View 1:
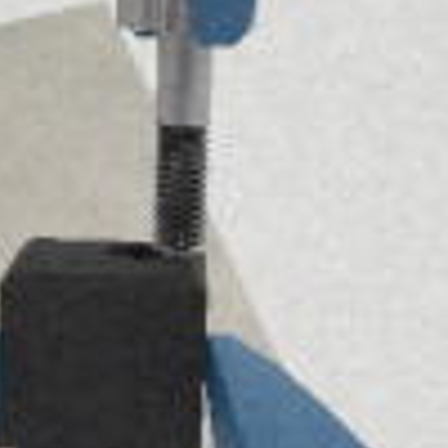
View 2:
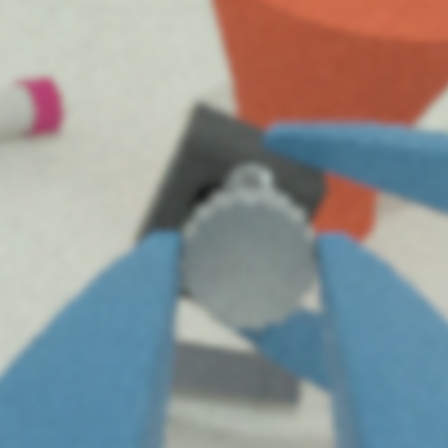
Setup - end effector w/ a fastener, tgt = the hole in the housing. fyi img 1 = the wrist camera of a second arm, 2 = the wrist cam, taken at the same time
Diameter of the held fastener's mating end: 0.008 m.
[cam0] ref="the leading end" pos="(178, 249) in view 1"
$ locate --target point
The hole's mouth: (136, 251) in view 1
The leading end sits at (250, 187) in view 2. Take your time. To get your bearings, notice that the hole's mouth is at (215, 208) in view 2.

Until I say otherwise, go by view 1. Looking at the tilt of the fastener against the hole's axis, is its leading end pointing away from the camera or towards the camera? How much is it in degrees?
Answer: 0 deg

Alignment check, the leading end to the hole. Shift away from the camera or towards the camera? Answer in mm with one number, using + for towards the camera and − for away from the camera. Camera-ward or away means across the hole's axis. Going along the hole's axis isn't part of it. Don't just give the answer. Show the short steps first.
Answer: View 1: leading end at (178, 249), hole at (136, 251)
View 2: leading end at (250, 187), hole at (215, 208)
Let g be the gap along the axis, d the offset away from view 1's camera, and s the offset to the right in view 1
s ≈ 6.1 mm
In view 1 it looks 0.5 mm out along the axis: 0.98 g + 0.22 d = 0.5
In view 2 it looks 5.4 mm across the axis (right is positive): -0.95 d + 0.32 s = 5.4
Solving: g = 1.3 mm, d = -3.6 mm
So: -3.6
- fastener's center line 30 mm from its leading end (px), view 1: (185, 34)
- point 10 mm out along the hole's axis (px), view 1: (137, 183)
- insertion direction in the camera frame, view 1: [-0.03, 0.97, 0.23]
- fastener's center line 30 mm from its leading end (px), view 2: (249, 249)
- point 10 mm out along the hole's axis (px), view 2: (214, 228)
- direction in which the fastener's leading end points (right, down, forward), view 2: [-0.04, -0.29, 0.96]
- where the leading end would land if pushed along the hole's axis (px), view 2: (250, 185)
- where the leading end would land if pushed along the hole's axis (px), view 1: (178, 258)
